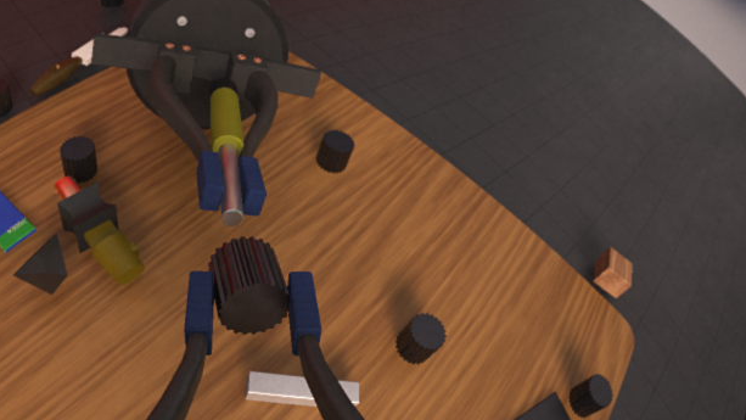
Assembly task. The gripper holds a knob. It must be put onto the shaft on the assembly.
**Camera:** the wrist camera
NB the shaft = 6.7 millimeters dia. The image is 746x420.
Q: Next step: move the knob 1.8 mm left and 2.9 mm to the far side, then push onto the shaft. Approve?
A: Not yet. That move goes the wrong way. Tilt the knob's back end 7° left, pivoting on its leading end. Move the knob 1.8 mm left and 2.9 mm to the near side. Then push it straight on.
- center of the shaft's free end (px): [232, 218]
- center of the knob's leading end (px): [242, 263]
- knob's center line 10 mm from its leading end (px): [249, 288]
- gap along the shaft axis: 16.5 mm
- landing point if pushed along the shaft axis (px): [239, 226]
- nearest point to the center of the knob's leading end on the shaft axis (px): [235, 255]
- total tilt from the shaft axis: 7°
